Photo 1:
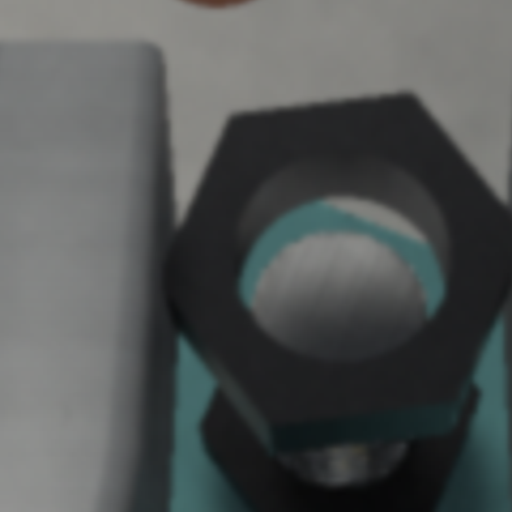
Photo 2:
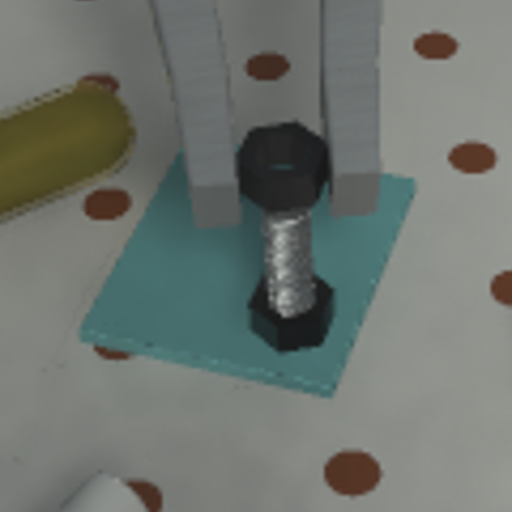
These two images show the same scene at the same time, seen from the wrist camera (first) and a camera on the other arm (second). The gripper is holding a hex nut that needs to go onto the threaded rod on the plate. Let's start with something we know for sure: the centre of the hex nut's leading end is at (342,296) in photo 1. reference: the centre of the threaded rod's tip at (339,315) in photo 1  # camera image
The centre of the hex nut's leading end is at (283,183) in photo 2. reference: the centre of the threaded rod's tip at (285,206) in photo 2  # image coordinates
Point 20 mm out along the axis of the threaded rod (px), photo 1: (339,218)
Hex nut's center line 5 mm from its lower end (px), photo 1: (342,272)
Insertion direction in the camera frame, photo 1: [0.00, 0.25, 0.97]
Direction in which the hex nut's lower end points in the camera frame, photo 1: [0.00, 0.25, 0.97]
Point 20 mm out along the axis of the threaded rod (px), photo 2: (280,129)
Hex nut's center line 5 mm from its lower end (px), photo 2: (282,164)
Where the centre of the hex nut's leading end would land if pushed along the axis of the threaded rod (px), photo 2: (284,204)
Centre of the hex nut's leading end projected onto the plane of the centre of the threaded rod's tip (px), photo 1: (342,321)
